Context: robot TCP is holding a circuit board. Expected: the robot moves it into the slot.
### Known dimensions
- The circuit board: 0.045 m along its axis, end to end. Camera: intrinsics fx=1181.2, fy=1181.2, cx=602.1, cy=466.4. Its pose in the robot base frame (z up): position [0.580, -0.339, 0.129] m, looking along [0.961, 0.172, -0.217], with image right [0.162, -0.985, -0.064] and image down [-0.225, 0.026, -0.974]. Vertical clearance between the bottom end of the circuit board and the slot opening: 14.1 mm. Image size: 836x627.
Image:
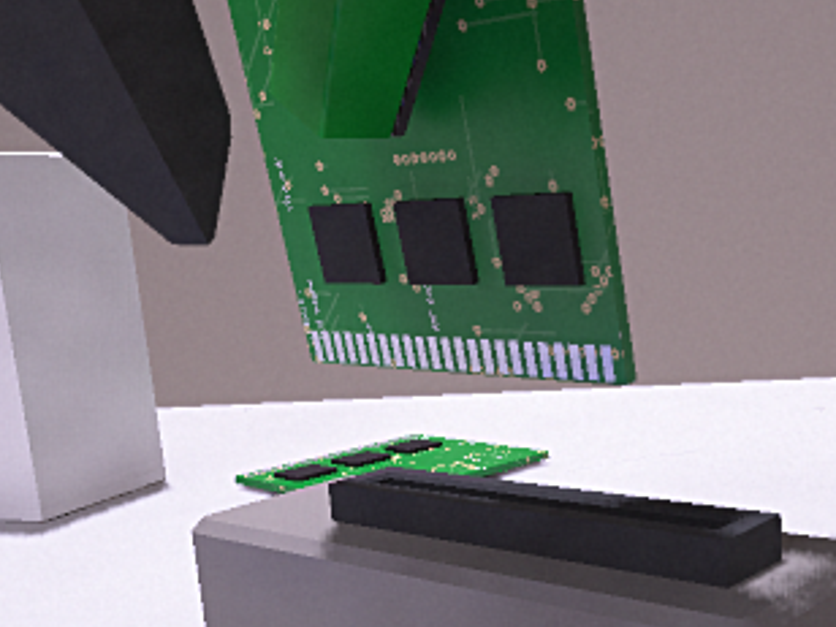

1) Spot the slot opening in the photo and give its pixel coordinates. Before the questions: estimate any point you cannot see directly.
(531, 497)
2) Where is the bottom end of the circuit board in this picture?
(457, 371)
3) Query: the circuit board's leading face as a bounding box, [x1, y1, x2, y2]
[314, 359, 633, 386]
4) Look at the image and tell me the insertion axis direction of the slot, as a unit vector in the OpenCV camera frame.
[0.06, 0.97, 0.22]
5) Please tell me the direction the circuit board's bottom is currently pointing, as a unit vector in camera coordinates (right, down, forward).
[0.14, 0.93, 0.34]
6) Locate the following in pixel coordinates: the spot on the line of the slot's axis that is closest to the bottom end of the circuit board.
(521, 369)
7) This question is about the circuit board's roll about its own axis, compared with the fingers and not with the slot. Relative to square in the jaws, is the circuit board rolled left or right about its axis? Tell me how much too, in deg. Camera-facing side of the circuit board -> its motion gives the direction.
Right, 3°
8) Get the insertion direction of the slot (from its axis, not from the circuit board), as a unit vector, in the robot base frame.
[0.00, 0.00, -1.00]
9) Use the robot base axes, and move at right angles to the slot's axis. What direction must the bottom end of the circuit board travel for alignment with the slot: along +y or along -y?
-y
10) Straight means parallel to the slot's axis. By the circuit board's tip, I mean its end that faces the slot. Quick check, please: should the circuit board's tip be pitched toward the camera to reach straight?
Yes
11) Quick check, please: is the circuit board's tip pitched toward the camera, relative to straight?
No
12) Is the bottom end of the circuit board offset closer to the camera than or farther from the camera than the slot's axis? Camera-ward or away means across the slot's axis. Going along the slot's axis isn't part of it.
Farther
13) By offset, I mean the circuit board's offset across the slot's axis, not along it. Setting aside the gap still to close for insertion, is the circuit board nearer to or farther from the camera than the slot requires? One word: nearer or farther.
farther
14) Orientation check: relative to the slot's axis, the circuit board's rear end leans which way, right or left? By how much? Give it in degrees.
Left, 5°
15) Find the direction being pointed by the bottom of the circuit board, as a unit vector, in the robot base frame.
[0.14, -0.06, -0.99]
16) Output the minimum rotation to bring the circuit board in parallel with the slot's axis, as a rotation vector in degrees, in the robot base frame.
[3, 8, 0]
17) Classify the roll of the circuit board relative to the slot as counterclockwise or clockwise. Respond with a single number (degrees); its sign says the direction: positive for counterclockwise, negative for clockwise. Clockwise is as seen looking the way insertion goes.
-1
